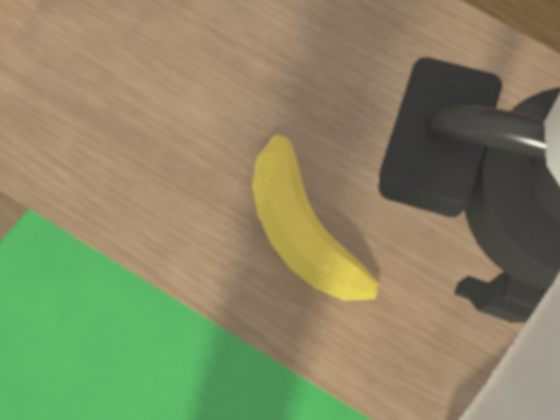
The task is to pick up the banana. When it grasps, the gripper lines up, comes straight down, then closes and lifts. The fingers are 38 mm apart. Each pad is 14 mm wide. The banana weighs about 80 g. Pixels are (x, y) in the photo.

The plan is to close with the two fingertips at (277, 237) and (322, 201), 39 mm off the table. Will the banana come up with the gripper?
No.
